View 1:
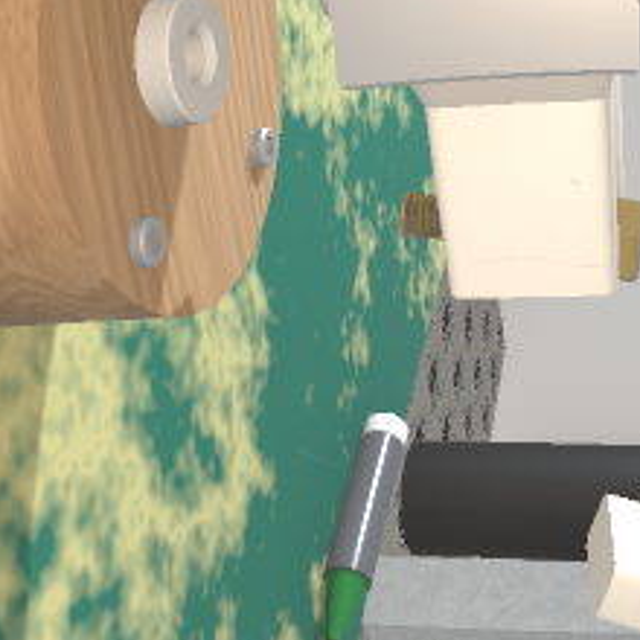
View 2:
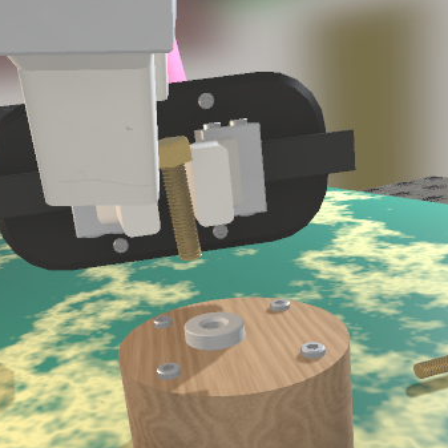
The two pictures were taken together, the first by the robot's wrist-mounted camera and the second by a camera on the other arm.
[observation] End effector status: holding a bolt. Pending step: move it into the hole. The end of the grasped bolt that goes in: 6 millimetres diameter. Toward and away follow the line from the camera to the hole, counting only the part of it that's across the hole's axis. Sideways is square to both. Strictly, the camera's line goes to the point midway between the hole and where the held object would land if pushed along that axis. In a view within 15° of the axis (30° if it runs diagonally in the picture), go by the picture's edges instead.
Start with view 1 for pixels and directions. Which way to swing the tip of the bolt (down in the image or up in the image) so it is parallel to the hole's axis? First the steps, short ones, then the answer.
Tip at (406, 214)
20 mm back along its center line: (563, 232)
If it were straight, that would be at (565, 211)
The difference has a component of 20.4 px down in the image
At about 8.05 px/mm, that's 20.4 / 8.05 = 2.5 mm
Its rear end leans asin(2.5 / 20) = 7° that way, so its tip points up in the image
Final answer: Down
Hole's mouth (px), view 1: (201, 54)
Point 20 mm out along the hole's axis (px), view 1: (342, 38)
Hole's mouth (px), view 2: (213, 322)
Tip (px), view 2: (190, 256)
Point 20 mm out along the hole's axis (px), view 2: (206, 260)
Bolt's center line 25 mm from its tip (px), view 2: (171, 160)
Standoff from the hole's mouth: 28.0 mm
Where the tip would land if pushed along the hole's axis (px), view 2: (202, 356)
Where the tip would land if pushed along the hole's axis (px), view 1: (208, 224)
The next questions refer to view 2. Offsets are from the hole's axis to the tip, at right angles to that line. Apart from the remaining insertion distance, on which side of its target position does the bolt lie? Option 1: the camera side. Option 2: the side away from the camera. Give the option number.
1
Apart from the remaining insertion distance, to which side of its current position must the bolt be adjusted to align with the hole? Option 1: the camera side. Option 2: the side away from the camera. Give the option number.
2
